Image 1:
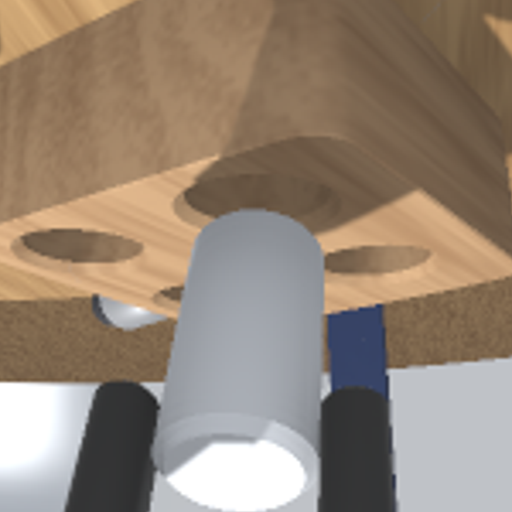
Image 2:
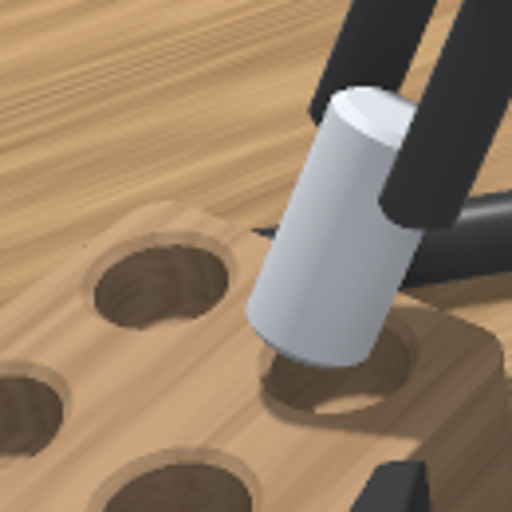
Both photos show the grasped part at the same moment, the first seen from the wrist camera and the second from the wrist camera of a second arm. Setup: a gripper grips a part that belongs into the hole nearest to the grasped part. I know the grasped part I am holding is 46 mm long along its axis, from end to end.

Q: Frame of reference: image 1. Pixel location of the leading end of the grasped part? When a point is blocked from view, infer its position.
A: (258, 254)

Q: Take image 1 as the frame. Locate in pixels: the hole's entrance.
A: (257, 208)

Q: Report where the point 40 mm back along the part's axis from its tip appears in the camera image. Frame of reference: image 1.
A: (237, 441)

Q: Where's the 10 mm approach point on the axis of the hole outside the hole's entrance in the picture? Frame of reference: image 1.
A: (258, 263)

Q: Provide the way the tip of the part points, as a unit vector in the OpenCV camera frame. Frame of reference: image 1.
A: [0.00, -0.55, 0.84]

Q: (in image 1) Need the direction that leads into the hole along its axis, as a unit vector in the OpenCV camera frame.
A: [-0.05, -0.90, 0.44]

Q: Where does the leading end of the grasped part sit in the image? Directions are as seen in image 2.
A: (305, 338)

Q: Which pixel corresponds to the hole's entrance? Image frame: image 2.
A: (338, 357)

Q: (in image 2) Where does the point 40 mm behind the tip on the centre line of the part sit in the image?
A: (387, 144)

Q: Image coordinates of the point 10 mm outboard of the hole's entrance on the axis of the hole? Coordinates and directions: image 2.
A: (331, 315)

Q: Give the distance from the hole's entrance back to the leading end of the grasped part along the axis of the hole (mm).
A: 6.7 mm

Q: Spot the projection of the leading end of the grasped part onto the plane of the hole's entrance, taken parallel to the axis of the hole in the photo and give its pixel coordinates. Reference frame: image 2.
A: (310, 365)

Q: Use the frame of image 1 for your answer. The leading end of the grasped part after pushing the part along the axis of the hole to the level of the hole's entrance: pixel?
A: (257, 219)

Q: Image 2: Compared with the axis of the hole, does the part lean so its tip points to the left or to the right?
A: Left

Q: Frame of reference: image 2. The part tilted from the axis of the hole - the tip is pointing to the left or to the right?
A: Left

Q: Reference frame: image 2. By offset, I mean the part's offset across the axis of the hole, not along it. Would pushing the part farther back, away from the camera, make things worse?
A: No

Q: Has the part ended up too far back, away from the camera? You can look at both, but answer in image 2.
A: No

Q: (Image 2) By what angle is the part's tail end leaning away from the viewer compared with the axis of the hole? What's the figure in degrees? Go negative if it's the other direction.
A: 11

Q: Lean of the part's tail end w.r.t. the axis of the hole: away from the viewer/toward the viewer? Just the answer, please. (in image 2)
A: Away
